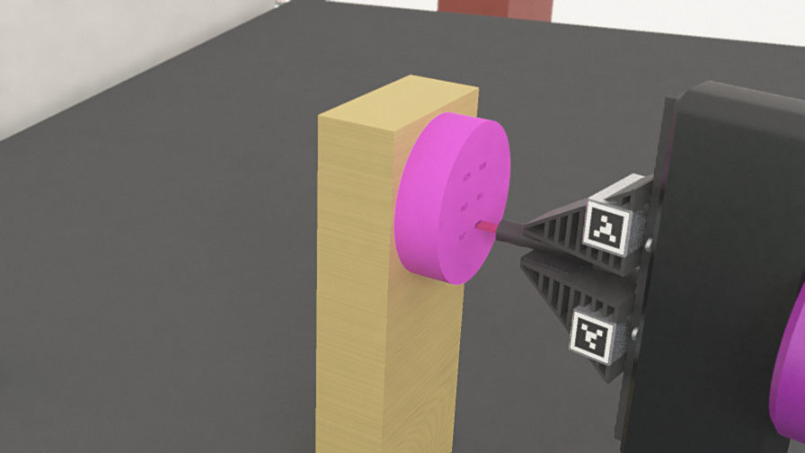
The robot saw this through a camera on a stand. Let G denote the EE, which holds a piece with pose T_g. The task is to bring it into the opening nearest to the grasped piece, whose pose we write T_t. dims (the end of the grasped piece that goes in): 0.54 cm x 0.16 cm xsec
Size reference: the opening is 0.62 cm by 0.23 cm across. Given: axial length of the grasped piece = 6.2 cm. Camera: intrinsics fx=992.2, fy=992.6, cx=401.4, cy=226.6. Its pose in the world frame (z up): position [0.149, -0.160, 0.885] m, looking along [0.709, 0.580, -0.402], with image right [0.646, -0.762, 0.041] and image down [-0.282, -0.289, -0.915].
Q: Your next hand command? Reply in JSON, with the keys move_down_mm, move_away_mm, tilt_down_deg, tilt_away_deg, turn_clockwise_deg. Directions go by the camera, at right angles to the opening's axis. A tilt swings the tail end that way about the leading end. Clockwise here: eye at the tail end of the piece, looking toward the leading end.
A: {"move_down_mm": 0.0, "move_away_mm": 0.0, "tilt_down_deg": 0, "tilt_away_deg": 0, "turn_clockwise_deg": 0}
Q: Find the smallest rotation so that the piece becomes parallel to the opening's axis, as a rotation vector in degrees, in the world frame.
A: [0, 0, 0]
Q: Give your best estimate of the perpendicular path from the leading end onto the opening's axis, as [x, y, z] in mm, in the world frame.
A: [0.0, 0.0, 0.0]
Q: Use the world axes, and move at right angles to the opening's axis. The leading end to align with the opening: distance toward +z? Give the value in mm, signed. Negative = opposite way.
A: 0.0
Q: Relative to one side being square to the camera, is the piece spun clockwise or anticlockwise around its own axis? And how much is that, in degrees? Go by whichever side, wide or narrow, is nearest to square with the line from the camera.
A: Unclear from this view: probably between 9° anticlockwise and 43° anticlockwise. I'd look again from closer, or from another side.
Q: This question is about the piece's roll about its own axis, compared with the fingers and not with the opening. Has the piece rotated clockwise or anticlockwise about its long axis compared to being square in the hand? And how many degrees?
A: Hard to tell from this view: somewhere between 10° clockwise and 24° anticlockwise. A closer look or another angle would help.
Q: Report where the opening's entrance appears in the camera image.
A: [478, 224]
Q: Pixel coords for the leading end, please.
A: [479, 224]
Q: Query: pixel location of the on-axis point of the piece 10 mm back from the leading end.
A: [503, 230]
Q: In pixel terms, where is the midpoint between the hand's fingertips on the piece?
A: [534, 239]
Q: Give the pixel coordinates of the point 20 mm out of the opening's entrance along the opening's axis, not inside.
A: [525, 236]
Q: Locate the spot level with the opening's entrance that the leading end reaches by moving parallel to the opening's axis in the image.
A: [478, 224]
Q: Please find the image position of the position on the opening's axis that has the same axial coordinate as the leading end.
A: [479, 224]
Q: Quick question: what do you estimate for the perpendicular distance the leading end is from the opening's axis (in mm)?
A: 0.0
